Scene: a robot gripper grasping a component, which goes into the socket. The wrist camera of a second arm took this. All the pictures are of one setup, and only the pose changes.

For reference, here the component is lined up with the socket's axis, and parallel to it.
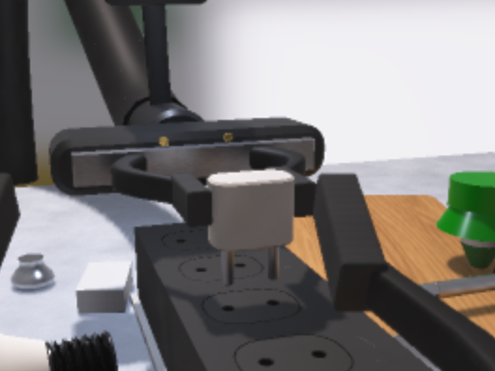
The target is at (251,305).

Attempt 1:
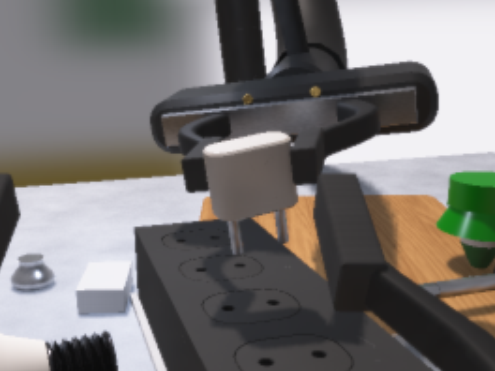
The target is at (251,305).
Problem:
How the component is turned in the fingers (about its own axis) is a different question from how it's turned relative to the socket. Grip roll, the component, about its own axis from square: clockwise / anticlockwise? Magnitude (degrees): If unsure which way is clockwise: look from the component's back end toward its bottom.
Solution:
anticlockwise, 30°
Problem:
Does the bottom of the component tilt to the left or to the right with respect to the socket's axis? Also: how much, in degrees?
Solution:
right, 8°
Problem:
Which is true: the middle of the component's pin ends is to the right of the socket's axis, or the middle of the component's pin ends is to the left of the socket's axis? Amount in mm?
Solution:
right, 4.0 mm
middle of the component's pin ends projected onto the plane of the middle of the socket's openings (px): (260,304)
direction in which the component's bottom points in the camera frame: [0.16, 0.94, 0.31]

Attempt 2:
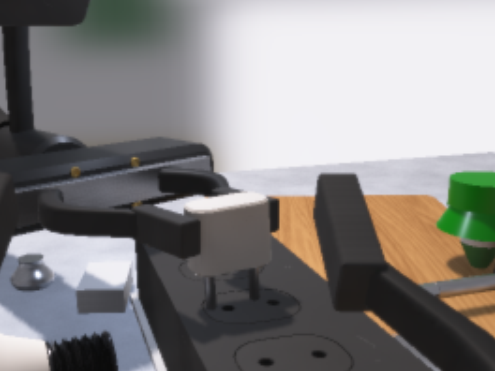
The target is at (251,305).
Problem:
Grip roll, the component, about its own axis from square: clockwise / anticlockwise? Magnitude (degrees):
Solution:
clockwise, 20°
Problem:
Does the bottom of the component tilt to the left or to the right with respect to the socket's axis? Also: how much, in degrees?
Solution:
right, 3°
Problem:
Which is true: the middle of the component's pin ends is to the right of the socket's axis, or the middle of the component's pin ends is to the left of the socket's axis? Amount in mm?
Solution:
left, 7.0 mm
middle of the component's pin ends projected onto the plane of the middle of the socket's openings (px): (233,305)
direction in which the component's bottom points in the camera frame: [0.08, 0.97, 0.24]

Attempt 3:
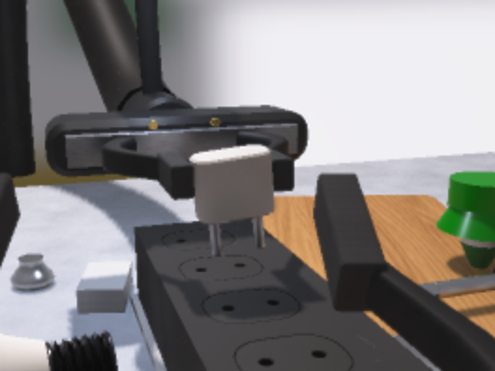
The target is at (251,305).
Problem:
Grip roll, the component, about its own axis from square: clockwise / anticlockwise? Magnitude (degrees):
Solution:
0°
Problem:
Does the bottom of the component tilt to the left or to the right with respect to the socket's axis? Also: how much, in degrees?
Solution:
right, 5°
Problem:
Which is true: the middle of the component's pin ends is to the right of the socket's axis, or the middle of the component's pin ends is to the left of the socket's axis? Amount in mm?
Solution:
left, 4.9 mm
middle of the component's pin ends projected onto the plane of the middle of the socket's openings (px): (239,286)
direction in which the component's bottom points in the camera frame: [0.10, 0.95, 0.29]

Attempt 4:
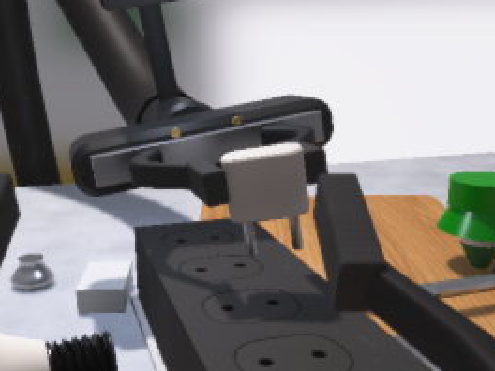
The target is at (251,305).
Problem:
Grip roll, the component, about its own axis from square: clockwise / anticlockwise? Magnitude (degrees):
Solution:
clockwise, 18°
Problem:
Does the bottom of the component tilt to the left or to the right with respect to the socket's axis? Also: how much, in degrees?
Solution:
right, 8°
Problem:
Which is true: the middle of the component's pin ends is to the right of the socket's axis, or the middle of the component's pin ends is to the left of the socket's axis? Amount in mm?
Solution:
right, 9.8 mm
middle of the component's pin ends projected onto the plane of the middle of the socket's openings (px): (274,291)
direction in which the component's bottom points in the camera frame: [0.16, 0.95, 0.26]

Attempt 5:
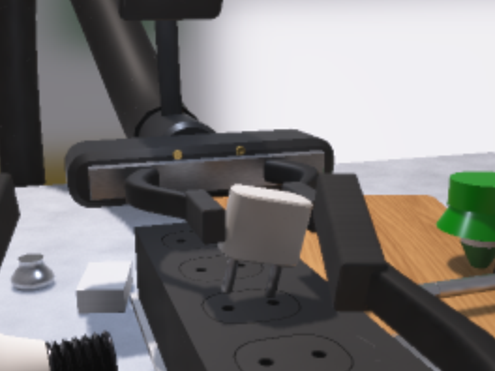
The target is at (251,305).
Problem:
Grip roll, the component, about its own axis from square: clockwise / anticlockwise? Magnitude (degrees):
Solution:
0°
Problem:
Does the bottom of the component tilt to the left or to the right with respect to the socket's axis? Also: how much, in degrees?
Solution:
left, 13°
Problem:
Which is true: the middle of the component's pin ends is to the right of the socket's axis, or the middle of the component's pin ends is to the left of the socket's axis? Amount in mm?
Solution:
left, 1.1 mm
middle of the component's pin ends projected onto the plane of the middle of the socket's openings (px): (248,300)
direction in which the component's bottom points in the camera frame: [-0.21, 0.95, 0.22]

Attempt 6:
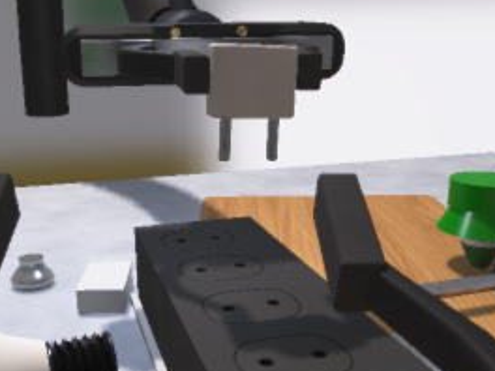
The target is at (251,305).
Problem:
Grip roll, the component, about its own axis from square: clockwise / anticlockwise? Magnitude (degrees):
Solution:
anticlockwise, 5°
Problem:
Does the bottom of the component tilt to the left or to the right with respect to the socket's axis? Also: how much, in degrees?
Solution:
left, 3°
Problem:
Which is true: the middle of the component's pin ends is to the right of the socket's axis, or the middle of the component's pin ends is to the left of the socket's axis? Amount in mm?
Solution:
left, 1.0 mm
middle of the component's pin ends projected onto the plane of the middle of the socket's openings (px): (248,302)
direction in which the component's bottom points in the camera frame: [-0.03, 0.98, 0.22]

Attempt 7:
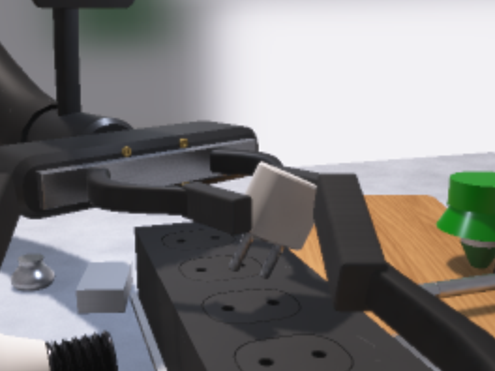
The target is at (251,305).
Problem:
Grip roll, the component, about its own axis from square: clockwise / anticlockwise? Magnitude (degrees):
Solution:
clockwise, 3°
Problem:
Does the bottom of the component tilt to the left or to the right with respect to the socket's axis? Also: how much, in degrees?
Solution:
left, 25°
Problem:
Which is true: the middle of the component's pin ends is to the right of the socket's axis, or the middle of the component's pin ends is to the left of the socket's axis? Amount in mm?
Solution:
left, 0.9 mm
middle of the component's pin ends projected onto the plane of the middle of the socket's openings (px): (248,302)
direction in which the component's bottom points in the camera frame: [-0.42, 0.90, 0.13]
